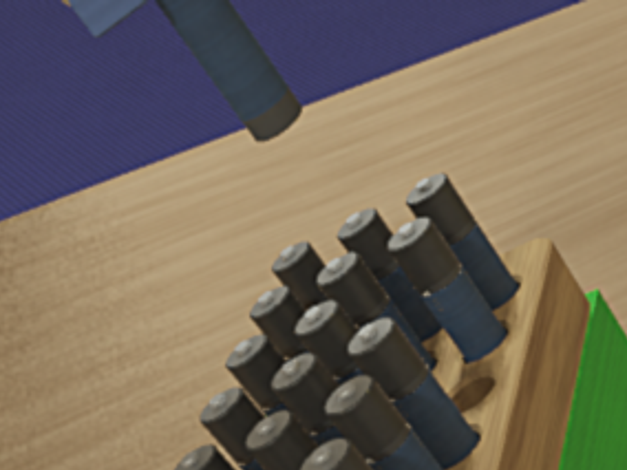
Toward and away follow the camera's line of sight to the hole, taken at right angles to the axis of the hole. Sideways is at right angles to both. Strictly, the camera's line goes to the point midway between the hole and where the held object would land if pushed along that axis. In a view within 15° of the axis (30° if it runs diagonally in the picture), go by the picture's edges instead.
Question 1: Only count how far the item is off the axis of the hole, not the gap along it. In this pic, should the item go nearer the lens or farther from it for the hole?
Nearer
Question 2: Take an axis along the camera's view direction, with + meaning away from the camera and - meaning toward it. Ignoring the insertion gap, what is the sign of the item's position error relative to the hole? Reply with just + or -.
+
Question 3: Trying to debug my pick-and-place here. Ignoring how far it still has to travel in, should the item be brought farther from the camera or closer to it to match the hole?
Closer
